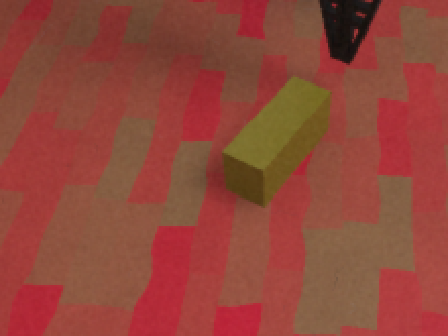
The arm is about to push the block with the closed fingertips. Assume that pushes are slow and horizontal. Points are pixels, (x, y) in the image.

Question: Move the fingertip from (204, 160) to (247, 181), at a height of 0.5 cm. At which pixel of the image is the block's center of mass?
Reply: (279, 139)

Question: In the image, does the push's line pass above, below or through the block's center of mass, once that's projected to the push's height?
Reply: Below it

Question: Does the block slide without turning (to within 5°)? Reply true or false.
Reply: false
